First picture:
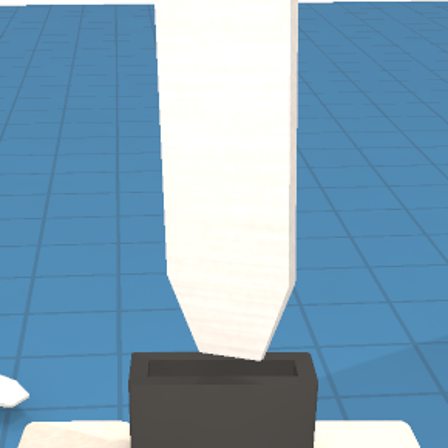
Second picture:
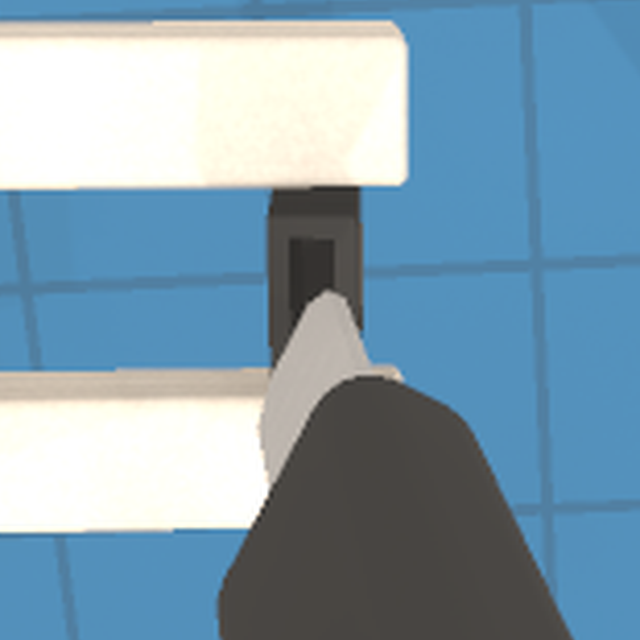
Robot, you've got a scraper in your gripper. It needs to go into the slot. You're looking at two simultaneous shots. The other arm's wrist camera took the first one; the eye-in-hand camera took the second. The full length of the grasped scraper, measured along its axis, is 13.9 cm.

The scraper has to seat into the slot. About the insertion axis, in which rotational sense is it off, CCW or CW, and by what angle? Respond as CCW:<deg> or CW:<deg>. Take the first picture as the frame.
CW:28
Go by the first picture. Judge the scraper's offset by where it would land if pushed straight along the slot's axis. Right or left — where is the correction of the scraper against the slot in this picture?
Left
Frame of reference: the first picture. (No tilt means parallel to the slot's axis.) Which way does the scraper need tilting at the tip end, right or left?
Left
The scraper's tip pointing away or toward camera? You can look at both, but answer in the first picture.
toward
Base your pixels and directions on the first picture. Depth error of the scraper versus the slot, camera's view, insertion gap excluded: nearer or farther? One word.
nearer
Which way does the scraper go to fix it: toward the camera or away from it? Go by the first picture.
Away from the camera, 1.5 mm.
